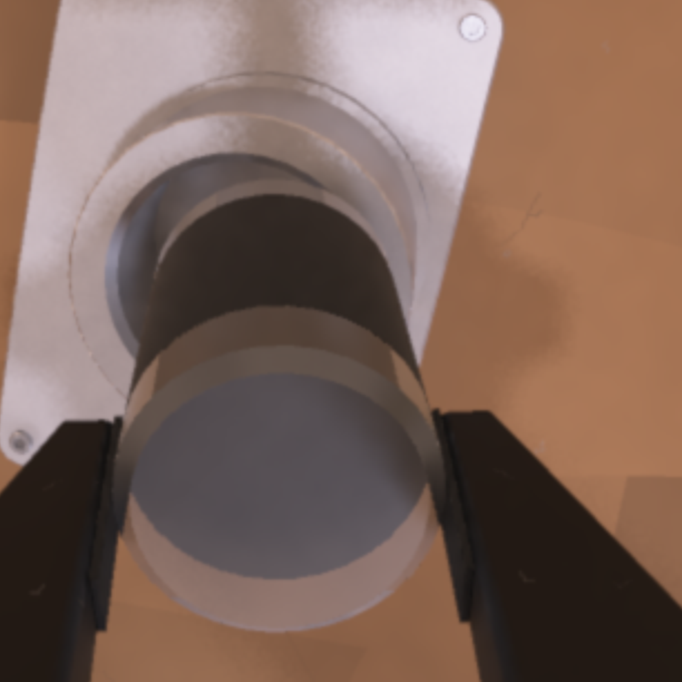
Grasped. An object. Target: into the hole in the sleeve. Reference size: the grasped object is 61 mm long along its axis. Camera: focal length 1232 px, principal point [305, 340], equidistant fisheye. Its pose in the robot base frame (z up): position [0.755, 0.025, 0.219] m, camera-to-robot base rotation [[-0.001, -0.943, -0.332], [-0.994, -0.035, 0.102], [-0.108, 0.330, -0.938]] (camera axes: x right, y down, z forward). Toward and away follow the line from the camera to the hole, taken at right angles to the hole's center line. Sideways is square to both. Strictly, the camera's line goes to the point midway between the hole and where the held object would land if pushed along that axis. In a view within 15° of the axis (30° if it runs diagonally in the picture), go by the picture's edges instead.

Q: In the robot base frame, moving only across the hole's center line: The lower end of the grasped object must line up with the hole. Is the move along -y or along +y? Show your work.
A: Move right ≈ -4.9 mm, along [-0.44, -0.90, 0.00]
Move to the far side ≈ 3.5 mm, along [-0.90, 0.44, 0.00]
y: -4.9 × -0.9 + 3.5 × 0.44 = 6.0 mm
Final answer: +y
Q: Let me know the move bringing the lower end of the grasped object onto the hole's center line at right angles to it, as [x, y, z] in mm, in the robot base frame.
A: [-1.0, 6.0, 0.0]
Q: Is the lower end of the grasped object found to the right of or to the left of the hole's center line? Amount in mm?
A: 4.9 mm right
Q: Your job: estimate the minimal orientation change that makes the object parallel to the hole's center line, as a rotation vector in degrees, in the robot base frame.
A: [-8, 5, 0]
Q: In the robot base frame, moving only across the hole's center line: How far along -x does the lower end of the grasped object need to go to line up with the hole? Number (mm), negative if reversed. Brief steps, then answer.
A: Move right ≈ -4.9 mm, along [-0.44, -0.90, 0.00]
Move to the far side ≈ 3.5 mm, along [-0.90, 0.44, 0.00]
x: -4.9 × -0.44 + 3.5 × -0.9 = -1.0 mm
Final answer: 1.0
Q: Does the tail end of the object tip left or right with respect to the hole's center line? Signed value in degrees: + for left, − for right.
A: -9
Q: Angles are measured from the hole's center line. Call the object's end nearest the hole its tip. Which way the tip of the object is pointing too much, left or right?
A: It points too much to the left.
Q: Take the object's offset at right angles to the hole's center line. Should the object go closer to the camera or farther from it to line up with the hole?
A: Farther
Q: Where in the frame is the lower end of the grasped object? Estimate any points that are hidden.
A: [273, 288]
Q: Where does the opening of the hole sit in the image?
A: [236, 287]
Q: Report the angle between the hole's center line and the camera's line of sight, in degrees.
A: 19
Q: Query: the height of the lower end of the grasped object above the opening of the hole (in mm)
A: 3.5
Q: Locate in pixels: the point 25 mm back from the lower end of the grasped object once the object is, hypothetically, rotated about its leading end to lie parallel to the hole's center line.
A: [246, 346]
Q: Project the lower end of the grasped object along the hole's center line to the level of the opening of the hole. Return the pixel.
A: [276, 282]
